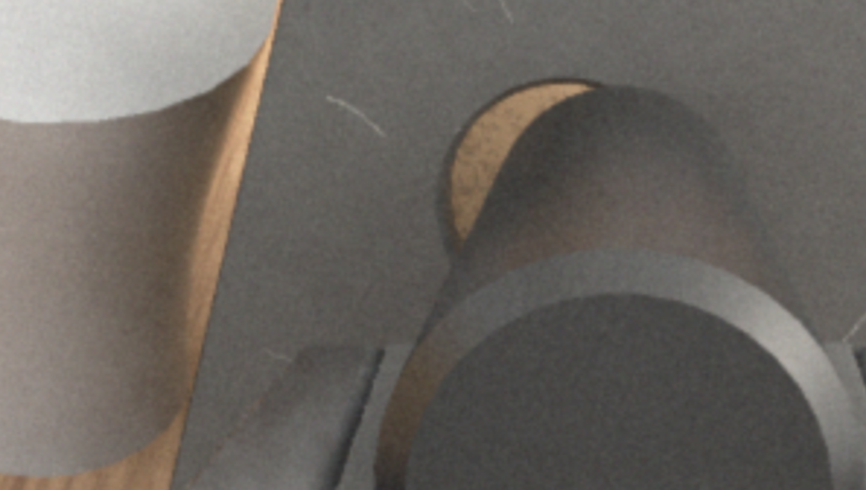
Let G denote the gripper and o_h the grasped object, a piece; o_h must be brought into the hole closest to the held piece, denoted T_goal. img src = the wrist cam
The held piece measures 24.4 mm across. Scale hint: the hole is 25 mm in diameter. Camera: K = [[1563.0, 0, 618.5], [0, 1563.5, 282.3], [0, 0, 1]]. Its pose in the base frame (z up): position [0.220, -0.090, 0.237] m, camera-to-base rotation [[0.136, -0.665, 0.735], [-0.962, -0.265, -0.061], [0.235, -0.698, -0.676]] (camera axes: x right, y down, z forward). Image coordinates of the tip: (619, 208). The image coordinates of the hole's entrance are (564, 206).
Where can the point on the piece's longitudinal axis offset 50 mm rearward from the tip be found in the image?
(619, 342)
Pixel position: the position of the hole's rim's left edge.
(443, 206)
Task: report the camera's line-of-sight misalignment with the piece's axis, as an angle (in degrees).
10°
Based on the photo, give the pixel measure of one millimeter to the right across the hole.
9.7
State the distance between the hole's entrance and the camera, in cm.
16.2 cm
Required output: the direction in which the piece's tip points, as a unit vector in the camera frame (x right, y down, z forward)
[0.00, -0.23, 0.97]
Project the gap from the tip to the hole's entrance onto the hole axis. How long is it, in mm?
Can't tell exactly from nearly end-on: probably 1 to 18 mm. A look from the side would settle it.
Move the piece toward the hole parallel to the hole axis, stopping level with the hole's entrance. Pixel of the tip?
(619, 194)
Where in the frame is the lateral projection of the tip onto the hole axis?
(561, 220)
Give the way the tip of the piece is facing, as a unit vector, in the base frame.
[0.87, 0.00, -0.50]
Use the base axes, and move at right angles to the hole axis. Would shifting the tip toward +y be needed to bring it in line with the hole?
Yes
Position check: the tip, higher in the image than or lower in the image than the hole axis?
Higher
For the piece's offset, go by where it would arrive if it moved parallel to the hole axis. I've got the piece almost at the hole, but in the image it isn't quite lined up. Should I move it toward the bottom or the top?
bottom
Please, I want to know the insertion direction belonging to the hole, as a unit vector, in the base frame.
[0.87, 0.00, -0.50]
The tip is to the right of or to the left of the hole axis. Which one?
Right
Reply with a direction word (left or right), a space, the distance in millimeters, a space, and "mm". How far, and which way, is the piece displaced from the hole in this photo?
right 5.6 mm
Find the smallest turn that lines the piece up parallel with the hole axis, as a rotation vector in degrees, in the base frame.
[0, 0, 0]
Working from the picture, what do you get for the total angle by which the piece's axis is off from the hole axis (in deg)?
0°
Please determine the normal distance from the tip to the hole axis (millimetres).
5.8 mm
